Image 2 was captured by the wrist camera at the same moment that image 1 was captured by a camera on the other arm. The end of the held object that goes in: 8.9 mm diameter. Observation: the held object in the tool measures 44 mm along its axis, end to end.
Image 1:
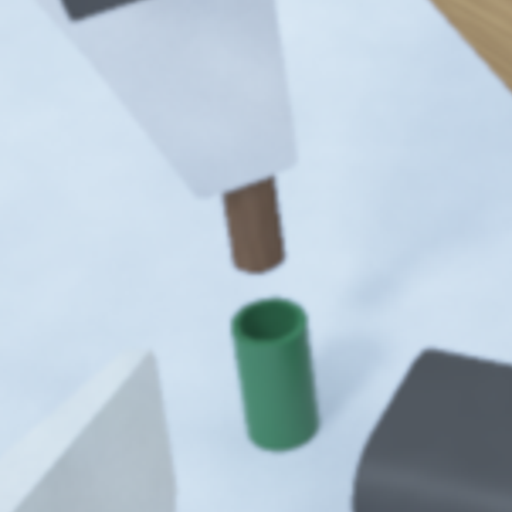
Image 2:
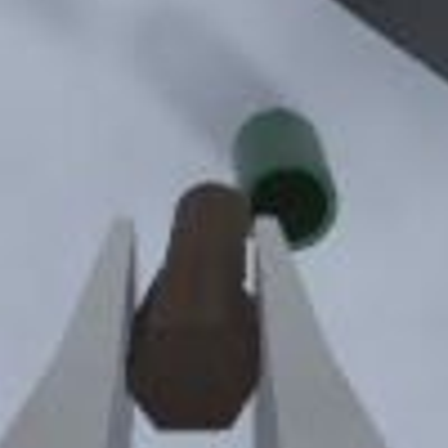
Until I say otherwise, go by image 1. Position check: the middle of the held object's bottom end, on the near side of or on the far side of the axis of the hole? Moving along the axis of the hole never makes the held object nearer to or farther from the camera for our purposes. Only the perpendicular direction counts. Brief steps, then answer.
Image 1: leading end at [259, 261], hole at [268, 321]
Image 2: leading end at [211, 215], hole at [288, 205]
Let g be the gap along the axis, d the offset away from image 1's camera, and s the offset to the right in image 1
s ≈ -0.2 mm
In image 1 it looks 10.0 mm out along the axis: 0.78 g + 0.63 d = 10.0
In image 2 it looks -9.2 mm across the axis (right is positive): -0.96 d + 0.27 s = -9.2
Solving: g = 5.1 mm, d = 9.5 mm
So: Far side
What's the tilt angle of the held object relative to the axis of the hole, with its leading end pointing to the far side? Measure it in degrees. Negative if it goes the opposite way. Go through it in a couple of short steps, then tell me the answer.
If it were straight, the held object would be seen about 53° from end-on
It's seen about 56° from end-on
Its back end leans 56 - 53 = 3° to the far side, so its leading end points to the near side
So: -3
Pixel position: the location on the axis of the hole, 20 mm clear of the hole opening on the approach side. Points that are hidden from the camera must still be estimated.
[255, 222]
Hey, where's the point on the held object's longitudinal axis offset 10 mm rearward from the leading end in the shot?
[252, 210]
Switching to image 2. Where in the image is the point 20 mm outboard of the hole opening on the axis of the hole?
[299, 264]
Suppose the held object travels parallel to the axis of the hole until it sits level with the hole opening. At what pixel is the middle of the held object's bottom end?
[211, 201]
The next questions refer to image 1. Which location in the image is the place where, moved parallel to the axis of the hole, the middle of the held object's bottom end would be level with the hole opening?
[263, 286]
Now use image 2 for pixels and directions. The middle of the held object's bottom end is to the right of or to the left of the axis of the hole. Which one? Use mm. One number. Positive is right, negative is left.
-9.3
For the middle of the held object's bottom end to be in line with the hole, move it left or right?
Right
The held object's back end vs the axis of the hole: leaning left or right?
Left
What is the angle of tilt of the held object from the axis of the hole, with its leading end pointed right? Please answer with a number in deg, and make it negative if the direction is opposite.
3
